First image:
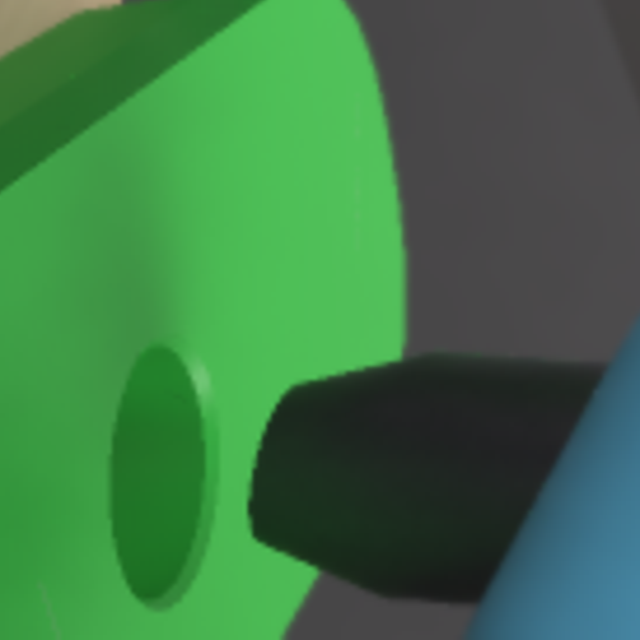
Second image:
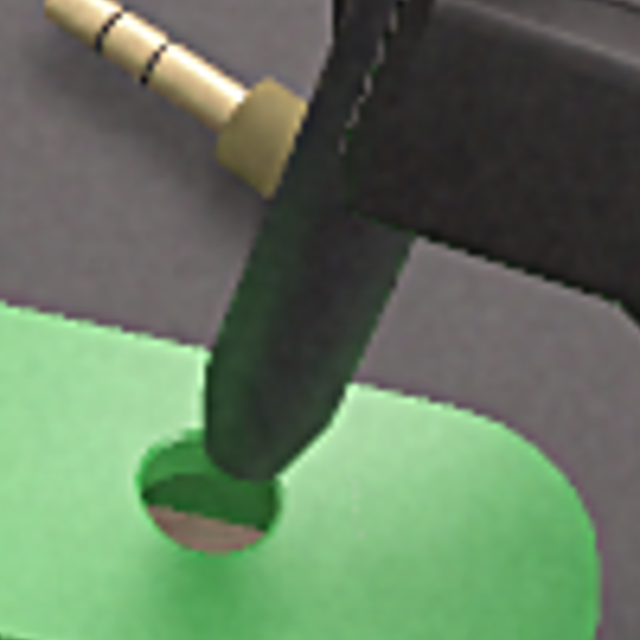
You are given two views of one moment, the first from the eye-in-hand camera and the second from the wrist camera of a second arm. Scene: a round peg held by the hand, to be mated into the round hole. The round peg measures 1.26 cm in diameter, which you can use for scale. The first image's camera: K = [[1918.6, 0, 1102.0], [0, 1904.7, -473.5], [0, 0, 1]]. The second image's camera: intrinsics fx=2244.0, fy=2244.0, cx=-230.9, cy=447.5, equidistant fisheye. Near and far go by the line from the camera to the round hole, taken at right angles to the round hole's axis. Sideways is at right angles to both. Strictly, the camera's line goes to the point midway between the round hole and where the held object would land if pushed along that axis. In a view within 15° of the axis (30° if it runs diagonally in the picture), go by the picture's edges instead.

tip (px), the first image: [281, 462]
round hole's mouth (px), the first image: [167, 468]
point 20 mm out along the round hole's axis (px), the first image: [525, 403]
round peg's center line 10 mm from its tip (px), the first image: [459, 474]
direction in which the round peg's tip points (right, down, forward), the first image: [-1.00, -0.07, 0.01]
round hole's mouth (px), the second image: [210, 490]
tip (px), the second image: [243, 450]
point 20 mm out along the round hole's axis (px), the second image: [255, 357]
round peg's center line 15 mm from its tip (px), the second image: [297, 327]
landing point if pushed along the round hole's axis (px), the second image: [228, 494]
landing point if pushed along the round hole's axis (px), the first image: [155, 485]
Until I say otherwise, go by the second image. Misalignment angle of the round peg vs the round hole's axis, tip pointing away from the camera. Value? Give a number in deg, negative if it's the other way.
-13
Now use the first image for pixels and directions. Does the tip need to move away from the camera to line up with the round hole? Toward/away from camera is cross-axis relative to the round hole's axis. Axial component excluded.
yes
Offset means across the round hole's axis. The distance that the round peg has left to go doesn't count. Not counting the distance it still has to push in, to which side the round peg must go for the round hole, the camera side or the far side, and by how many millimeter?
To the far side, 2 mm.
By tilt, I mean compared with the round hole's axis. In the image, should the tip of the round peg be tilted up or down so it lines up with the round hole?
down
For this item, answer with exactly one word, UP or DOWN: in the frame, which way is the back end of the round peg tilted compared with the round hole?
DOWN
